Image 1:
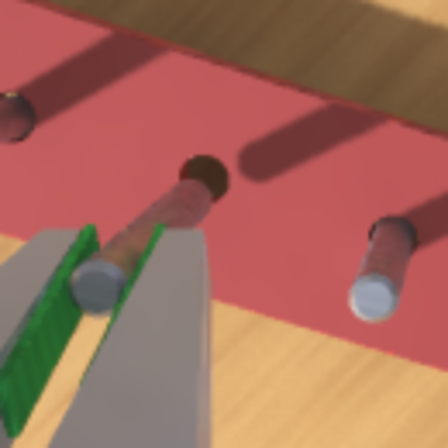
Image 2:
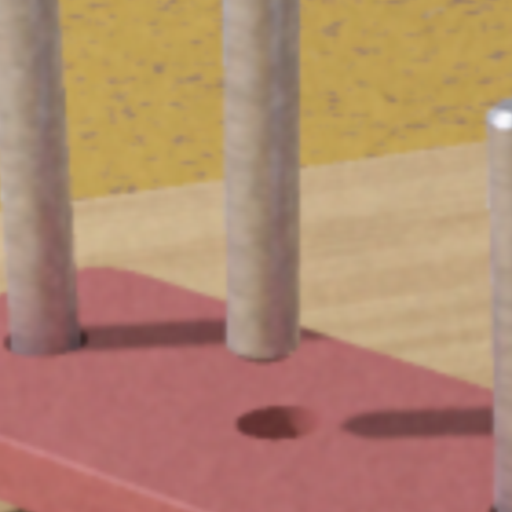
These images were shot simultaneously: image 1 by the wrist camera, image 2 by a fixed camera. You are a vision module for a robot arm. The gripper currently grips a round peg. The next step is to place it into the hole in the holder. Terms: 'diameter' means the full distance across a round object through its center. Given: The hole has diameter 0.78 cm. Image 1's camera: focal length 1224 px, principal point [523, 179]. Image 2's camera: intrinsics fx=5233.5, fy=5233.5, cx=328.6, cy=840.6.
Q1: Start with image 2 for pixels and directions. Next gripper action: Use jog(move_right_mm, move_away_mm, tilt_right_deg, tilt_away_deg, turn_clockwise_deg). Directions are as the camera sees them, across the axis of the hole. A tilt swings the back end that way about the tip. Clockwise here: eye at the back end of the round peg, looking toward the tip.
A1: jog(1.1, 1.4, -2, 1, 0)
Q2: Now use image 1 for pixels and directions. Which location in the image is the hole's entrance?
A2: [204, 179]
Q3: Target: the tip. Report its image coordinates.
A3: [191, 199]
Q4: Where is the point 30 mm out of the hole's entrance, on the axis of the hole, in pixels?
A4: [152, 218]
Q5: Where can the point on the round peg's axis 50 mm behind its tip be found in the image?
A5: [102, 285]
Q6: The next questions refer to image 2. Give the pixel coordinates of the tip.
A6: [263, 352]
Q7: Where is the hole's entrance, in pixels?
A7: [279, 422]
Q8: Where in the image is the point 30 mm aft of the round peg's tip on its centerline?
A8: [261, 20]
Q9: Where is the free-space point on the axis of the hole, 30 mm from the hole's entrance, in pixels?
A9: [265, 93]
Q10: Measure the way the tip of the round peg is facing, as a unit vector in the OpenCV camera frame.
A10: [0.00, 0.88, 0.47]
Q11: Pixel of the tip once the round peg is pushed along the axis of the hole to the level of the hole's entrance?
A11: [267, 429]
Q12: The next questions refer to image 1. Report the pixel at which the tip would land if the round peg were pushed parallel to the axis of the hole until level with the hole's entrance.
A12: [202, 190]
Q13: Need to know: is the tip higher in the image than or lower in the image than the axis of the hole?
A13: lower
